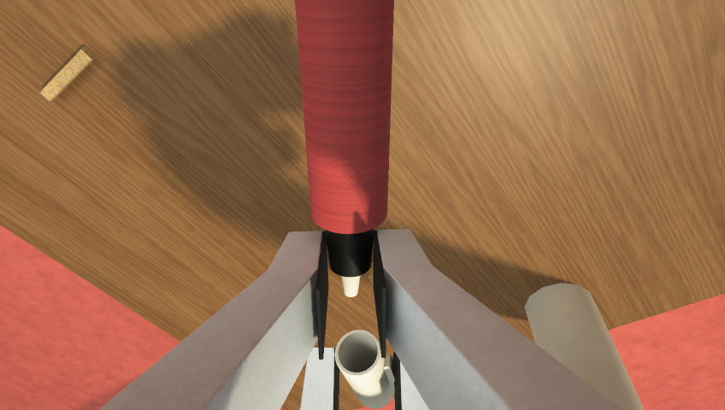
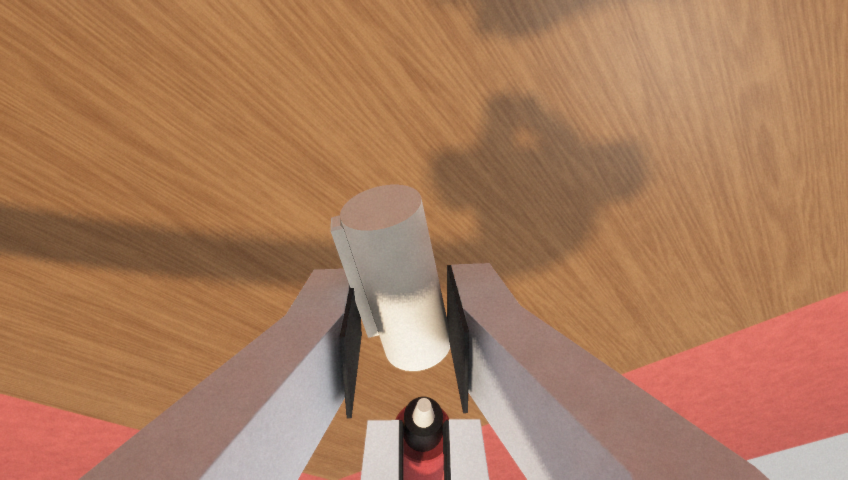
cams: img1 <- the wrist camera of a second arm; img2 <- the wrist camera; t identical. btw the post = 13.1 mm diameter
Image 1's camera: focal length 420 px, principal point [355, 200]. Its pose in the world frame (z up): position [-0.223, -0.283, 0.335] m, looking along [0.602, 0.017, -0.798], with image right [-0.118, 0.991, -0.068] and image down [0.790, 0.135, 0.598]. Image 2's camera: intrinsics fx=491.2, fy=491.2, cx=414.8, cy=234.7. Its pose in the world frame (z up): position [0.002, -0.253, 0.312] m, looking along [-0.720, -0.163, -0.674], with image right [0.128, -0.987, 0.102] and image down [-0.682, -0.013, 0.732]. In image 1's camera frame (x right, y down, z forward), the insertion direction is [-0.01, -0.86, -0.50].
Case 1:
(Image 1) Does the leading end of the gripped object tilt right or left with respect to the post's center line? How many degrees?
left, 11°

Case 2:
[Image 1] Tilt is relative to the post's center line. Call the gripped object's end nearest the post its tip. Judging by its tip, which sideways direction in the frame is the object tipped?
Left

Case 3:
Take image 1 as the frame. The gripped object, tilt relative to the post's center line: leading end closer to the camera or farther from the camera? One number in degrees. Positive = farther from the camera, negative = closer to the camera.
-19

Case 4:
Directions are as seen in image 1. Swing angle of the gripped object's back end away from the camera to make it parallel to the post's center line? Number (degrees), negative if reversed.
-19

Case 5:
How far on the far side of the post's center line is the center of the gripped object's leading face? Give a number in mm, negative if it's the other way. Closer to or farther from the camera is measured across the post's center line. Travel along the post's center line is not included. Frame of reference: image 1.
4.7

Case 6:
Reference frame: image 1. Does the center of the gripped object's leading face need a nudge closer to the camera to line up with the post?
yes
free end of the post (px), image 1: [351, 292]
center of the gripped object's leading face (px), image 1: [357, 351]
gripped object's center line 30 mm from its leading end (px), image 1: [372, 380]
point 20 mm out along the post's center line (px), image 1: [352, 340]
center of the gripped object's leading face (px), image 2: [418, 344]
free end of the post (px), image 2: [424, 405]
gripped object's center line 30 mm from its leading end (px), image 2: [390, 243]
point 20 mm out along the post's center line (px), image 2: [425, 380]
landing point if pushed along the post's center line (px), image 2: [417, 388]
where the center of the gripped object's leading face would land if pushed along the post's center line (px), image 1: [356, 281]
